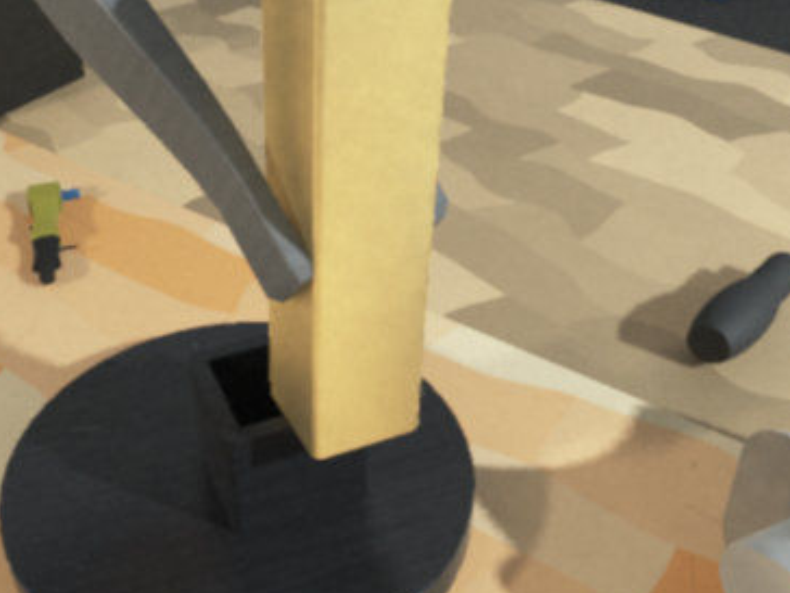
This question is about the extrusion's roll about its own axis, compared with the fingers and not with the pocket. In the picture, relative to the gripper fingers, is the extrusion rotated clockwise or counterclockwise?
It's rotated clockwise.
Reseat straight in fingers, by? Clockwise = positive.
-11°
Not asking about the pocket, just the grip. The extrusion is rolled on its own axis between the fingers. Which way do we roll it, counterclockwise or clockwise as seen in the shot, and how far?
Counterclockwise, 11°
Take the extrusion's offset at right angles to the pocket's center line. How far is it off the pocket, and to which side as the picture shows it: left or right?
12.0 mm to the right
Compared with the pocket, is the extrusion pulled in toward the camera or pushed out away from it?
Pulled in
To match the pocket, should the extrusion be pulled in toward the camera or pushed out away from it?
Pushed out
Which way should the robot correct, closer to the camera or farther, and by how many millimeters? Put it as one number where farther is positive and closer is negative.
+9.7 mm
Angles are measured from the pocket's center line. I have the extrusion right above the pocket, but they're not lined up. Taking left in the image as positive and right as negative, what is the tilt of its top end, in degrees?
-2°
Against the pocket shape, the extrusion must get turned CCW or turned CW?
CW
